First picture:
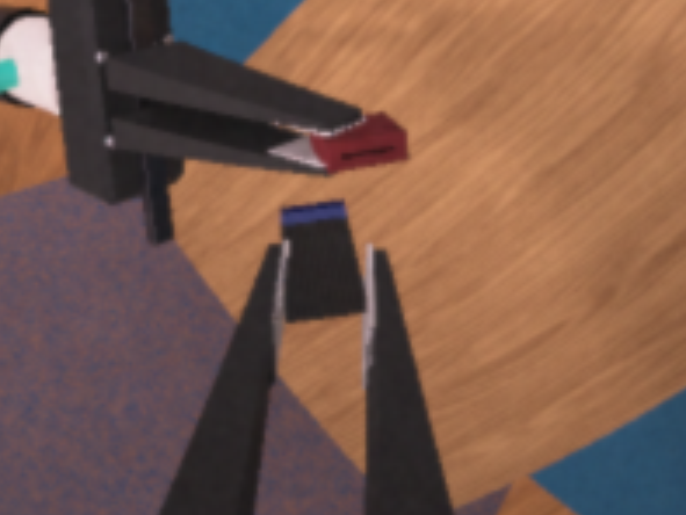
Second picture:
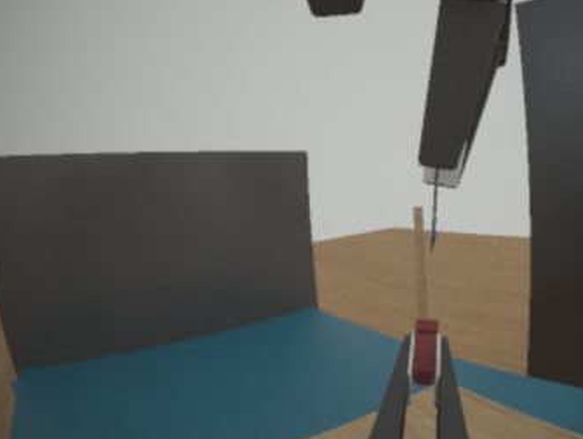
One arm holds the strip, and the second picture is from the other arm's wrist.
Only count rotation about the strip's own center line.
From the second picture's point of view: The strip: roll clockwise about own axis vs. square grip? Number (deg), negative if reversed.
10

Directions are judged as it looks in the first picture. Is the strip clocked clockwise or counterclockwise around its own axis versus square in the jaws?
Counterclockwise

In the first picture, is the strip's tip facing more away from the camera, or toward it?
Away

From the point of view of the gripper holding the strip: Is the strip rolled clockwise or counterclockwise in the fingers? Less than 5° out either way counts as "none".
Counterclockwise
